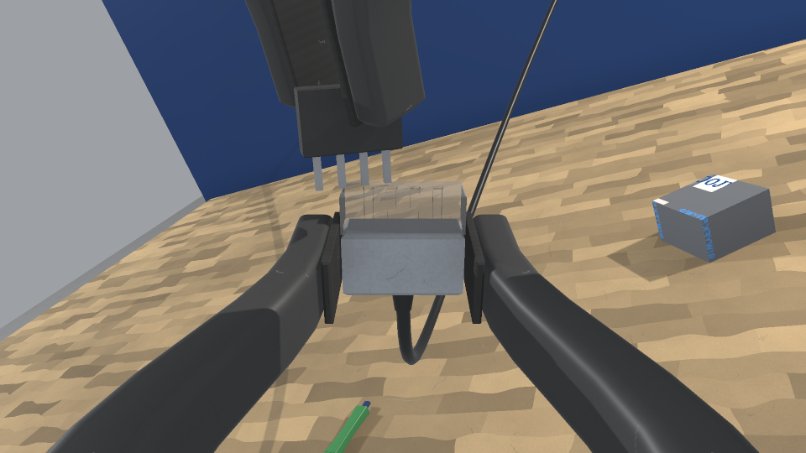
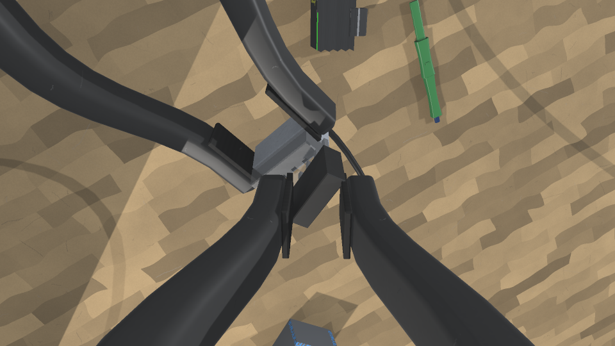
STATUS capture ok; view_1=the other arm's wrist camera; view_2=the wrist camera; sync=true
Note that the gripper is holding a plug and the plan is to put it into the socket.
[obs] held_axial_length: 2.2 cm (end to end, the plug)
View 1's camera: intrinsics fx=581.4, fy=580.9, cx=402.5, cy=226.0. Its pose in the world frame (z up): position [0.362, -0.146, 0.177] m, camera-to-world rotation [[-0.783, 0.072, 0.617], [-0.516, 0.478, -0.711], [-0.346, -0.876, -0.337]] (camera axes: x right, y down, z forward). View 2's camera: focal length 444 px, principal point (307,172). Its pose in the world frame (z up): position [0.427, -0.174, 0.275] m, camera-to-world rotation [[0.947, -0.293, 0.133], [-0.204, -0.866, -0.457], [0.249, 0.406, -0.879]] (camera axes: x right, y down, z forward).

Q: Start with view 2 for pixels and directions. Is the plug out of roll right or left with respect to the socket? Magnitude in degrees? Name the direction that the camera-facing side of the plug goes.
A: Left, 16°

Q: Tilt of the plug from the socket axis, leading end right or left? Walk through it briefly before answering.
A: Leading end at (312,157)
20 mm back along its center line: (316,198)
If it were straight, that would be at (313,199)
The difference has a component of 2.7 px right
At about 3.42 px/mm, that's 2.7 / 3.42 = 0.8 mm
Its tail end leans asin(0.8 / 20) = 2° that way, so its leading end points left
Answer: Left

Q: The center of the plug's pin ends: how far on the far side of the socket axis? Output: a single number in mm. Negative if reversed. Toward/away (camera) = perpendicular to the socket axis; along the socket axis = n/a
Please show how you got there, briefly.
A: View 2: leading end at (312,157), socket at (289,174)
View 1: leading end at (353,186), socket at (403,187)
Let g be the gap along the axis, d the offset away from view 2's camera, and s the offset to the right in view 2
s ≈ 7.7 mm
In view 2 it looks -5.8 mm out along the axis: 0.64 g + 0.77 d - 0.03 s = -5.8
In view 1 it looks 0.4 mm out along the axis: 0.96 g + 0.2 d + 0.2 s = 0.4
Solving: g = 0.4 mm, d = -7.6 mm
Answer: -7.6

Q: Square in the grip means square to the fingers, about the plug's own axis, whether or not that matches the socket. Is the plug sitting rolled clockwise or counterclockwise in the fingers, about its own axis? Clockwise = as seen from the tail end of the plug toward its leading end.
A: Clockwise

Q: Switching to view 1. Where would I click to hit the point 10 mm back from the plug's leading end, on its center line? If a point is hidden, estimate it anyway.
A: (350,141)

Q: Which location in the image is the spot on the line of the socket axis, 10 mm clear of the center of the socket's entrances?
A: (403,143)

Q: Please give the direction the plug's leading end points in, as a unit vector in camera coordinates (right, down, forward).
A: [0.04, 0.94, 0.33]

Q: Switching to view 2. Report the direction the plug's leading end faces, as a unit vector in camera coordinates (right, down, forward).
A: [-0.05, -0.63, 0.78]

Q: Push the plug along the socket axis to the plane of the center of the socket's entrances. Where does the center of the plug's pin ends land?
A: (312,156)

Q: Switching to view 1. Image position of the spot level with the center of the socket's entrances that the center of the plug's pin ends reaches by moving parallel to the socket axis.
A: (353,187)

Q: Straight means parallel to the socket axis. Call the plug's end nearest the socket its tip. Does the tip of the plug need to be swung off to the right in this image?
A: No.

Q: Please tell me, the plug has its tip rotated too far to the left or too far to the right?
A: Too far to the right.
